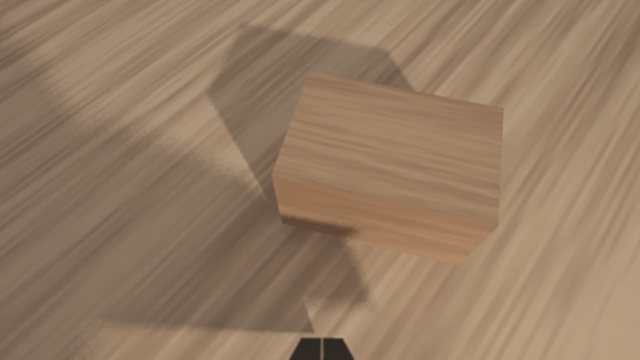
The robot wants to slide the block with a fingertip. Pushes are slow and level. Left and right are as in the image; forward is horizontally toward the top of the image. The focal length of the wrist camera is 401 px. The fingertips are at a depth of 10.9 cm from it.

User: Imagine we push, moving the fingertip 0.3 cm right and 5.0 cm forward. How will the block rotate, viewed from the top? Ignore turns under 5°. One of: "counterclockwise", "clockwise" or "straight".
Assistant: clockwise
